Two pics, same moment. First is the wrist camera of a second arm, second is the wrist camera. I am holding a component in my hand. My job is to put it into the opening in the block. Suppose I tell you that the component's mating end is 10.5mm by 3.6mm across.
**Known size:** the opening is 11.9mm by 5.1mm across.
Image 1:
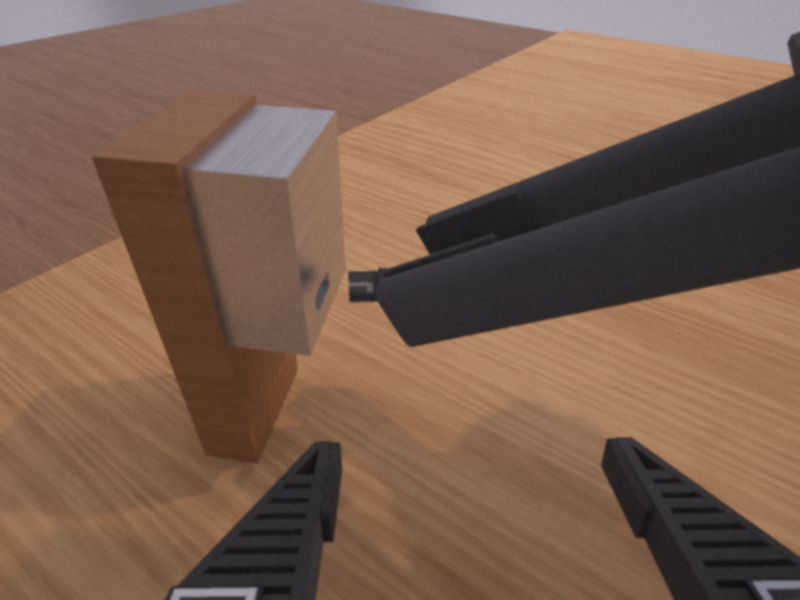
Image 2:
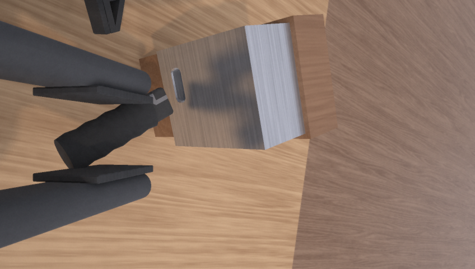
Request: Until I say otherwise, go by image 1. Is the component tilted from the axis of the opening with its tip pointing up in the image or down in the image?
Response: Down

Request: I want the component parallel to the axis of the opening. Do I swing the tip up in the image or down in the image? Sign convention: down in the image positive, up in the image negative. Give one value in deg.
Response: -8

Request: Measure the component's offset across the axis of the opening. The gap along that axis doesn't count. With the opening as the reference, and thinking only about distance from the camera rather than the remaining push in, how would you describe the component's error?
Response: Further from the camera than the target

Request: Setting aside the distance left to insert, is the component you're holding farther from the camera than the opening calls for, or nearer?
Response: Farther

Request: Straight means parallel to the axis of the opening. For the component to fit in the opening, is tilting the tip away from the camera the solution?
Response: Yes

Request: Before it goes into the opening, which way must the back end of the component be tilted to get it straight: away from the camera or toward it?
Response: The back end must be tilted 12° toward the camera.

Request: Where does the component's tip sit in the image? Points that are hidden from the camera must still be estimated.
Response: (348, 286)

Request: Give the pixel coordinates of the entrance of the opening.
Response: (322, 291)

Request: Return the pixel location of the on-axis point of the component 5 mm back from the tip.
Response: (367, 286)

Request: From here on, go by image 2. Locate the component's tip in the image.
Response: (166, 100)

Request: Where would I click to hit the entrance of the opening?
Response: (178, 85)

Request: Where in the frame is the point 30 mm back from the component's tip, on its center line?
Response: (93, 140)

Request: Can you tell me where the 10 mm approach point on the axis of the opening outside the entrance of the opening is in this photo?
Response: (155, 89)

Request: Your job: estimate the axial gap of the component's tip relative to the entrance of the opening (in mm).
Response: 5.7 mm

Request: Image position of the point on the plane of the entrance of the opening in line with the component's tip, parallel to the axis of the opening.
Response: (178, 97)

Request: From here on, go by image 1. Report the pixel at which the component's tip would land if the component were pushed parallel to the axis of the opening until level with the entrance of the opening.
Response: (327, 284)
